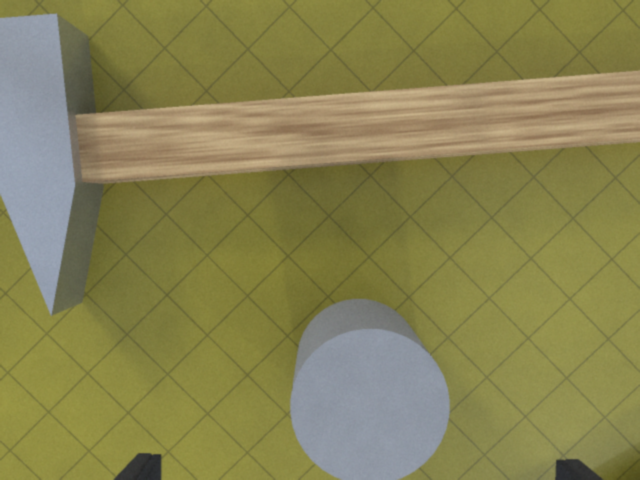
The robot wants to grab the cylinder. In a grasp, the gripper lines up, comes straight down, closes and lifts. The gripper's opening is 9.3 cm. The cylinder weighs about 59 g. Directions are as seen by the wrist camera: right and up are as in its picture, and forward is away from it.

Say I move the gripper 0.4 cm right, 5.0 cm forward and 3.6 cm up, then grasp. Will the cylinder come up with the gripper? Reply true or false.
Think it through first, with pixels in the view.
Open fingertips: (216, 299) and (503, 303)
Their height above the table: 1.1 cm
Way in: clear.
The fingers overlap it by 3.5 cm from their tips.
They only catch its edge, so the first finger pushes it aside.
Answer: false
